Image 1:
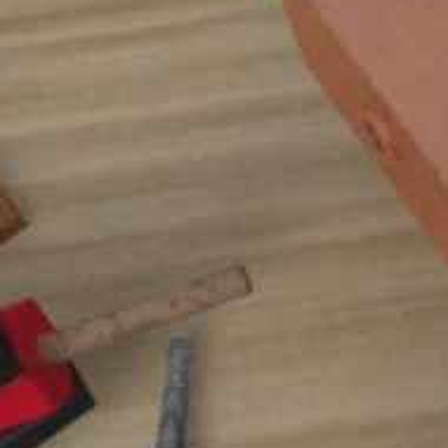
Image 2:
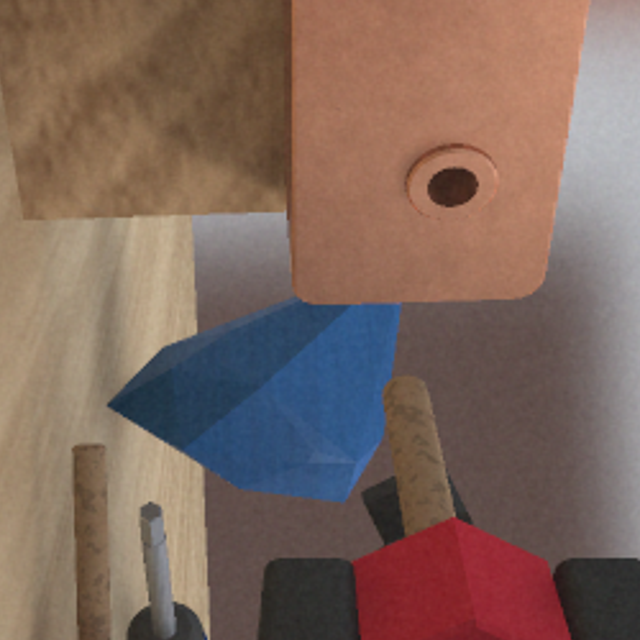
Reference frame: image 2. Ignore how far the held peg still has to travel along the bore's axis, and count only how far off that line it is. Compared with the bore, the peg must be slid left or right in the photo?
Right

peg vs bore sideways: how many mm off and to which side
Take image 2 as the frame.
10.3 mm, left

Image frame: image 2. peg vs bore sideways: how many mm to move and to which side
10.3 mm, right

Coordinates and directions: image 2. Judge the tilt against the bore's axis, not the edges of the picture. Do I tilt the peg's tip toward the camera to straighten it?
Yes.

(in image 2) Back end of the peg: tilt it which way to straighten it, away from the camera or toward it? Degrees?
Away from the camera, 13.0°

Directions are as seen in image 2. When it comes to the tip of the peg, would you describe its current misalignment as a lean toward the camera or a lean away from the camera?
Away

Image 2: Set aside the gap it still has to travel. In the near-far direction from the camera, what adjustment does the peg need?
Move it nearer the camera.

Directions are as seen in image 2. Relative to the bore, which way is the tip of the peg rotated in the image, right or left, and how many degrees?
Left, 1.9 degrees
